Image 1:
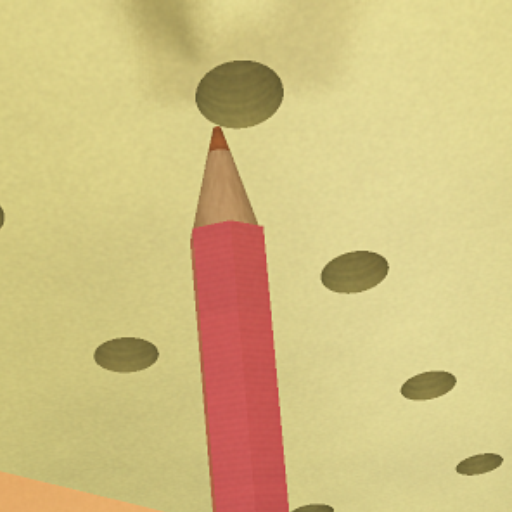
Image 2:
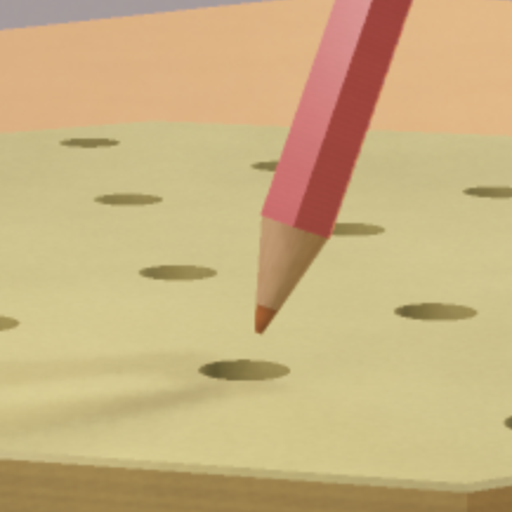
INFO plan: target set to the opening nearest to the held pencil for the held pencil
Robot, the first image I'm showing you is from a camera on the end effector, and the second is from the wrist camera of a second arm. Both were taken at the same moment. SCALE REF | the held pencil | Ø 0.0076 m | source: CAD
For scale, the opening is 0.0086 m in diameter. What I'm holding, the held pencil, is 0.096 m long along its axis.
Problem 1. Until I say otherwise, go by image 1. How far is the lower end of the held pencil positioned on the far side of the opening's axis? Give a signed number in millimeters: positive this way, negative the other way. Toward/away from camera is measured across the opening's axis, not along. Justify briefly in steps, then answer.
Image 1: leading end at [217, 128], opening at [239, 95]
Image 2: leading end at [258, 333], opening at [244, 370]
Let g be the gap along the axis, d the offset away from image 1's camera, and s the offset to the right in image 1
s ≈ -2.6 mm
In image 1 it looks 2.6 mm out along the axis: 0.69 g + 0.72 d + 0.01 s = 2.6
In image 2 it looks 3.4 mm out along the axis: 0.97 g + 0.13 d + 0.19 s = 3.4
Solving: g = 4.0 mm, d = -0.2 mm
Final answer: -0.2

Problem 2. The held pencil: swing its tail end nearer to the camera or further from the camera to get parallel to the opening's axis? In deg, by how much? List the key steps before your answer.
If it were straight, the held pencil would be seen about 45° from end-on
It's seen about 66° from end-on
Its tail end leans 66 - 45 = 21° further from the camera, so its leading end points nearer to the camera
Final answer: 21° nearer

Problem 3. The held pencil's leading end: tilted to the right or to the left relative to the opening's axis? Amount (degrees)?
3° right
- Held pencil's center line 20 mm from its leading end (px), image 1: [234, 333]
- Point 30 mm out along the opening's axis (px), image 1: [277, 354]
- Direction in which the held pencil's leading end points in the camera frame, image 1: [-0.09, -0.99, 0.09]
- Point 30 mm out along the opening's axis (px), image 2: [246, 51]
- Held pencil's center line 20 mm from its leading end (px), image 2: [329, 129]
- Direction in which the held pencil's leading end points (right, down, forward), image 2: [-0.33, 0.94, -0.01]
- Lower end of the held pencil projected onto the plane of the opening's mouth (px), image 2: [257, 375]
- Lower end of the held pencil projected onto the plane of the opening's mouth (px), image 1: [213, 97]
